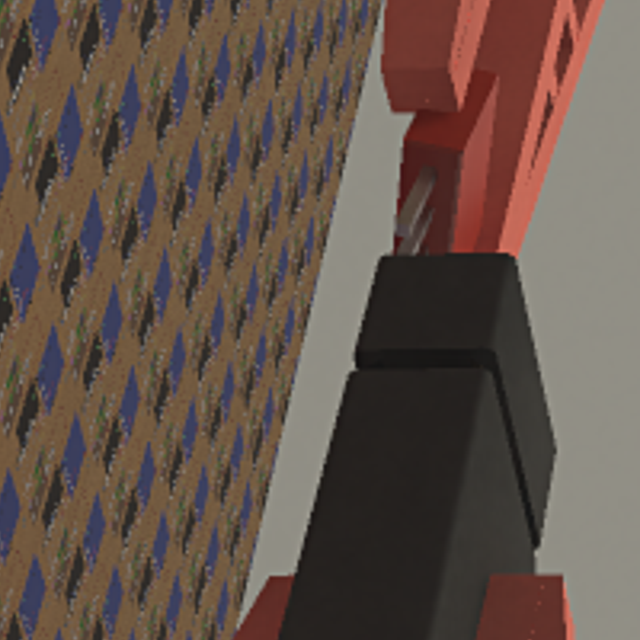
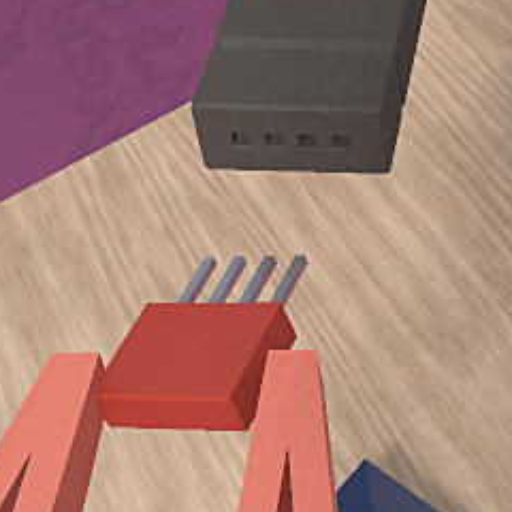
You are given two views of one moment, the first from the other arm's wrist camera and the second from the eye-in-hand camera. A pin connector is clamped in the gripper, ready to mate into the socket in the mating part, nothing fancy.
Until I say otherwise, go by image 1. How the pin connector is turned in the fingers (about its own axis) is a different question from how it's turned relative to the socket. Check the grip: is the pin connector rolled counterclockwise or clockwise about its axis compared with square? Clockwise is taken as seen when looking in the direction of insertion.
counterclockwise

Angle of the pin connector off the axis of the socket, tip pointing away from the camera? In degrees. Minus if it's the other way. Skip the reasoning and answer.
-9

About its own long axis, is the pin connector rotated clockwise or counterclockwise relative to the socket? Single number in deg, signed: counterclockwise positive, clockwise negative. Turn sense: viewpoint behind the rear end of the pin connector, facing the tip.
13

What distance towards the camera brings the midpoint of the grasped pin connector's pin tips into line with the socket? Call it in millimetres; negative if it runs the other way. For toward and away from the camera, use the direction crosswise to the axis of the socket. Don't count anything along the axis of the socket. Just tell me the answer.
5.1

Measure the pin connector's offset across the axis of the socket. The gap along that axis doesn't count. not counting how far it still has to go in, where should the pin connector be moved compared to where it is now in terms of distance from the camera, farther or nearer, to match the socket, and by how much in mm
nearer, 5.1 mm

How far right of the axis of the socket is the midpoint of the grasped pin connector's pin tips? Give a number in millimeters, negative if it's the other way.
-6.1

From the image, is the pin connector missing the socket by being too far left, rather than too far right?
Yes

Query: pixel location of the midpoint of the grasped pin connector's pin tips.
x=396, y=290

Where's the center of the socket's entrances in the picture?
x=471, y=354

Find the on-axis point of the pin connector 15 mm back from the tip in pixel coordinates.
x=444, y=185

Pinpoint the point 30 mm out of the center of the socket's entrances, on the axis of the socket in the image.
x=530, y=82

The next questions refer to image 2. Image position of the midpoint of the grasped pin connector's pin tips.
x=255, y=259

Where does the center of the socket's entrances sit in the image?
x=290, y=141

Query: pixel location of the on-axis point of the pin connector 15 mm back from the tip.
x=194, y=367

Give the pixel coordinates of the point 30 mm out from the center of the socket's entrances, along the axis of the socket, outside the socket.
x=225, y=369

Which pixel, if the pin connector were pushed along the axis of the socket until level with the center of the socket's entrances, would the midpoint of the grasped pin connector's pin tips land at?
x=274, y=193

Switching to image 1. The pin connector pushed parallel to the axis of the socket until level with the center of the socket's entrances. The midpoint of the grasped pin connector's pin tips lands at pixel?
x=372, y=385

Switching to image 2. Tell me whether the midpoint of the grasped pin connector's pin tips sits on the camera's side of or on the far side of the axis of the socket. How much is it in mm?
8.0 mm to the far side

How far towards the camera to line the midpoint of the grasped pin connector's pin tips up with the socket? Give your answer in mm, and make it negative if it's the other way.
8.0
